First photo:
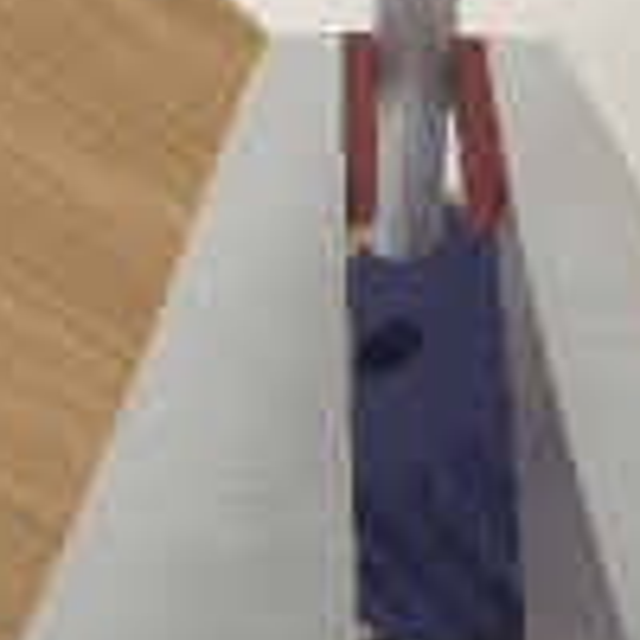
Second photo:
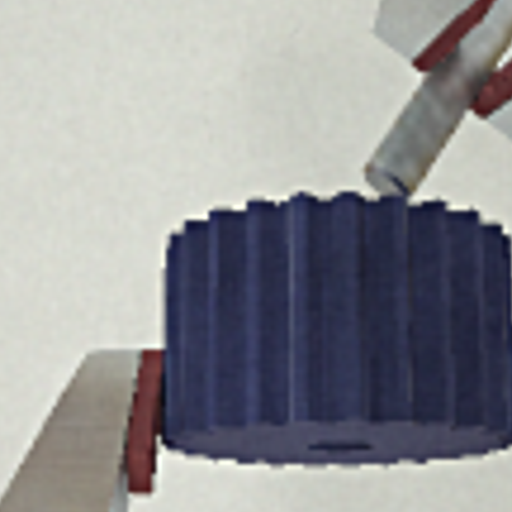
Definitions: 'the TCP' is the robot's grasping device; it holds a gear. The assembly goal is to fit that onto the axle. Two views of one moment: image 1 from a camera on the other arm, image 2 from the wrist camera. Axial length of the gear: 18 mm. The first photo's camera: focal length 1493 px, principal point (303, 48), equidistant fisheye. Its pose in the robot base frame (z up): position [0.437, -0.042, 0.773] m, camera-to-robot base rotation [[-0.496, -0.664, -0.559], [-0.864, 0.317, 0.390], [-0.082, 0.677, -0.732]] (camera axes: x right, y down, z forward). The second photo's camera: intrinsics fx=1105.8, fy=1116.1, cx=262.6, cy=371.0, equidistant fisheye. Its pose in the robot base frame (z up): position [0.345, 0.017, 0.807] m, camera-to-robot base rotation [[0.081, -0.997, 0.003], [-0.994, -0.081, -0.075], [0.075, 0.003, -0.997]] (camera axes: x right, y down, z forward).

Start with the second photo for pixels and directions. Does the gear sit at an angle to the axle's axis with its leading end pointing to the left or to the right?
Left
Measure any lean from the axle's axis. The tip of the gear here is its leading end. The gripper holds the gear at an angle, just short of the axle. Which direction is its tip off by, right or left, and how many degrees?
Left, 33 degrees
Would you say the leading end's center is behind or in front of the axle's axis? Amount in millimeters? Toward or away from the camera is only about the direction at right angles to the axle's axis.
2.3 mm in front
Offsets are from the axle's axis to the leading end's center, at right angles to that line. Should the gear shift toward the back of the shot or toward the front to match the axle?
Toward the back
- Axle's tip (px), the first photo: (401, 240)
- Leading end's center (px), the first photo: (388, 346)
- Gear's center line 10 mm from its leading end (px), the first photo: (450, 429)
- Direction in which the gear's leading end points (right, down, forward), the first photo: [-0.52, -0.76, -0.38]
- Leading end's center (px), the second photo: (338, 251)
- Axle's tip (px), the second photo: (384, 187)
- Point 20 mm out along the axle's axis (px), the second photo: (272, 356)
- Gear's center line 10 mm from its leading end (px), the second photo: (340, 358)
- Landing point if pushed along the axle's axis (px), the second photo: (387, 177)
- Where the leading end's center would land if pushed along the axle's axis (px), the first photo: (394, 260)
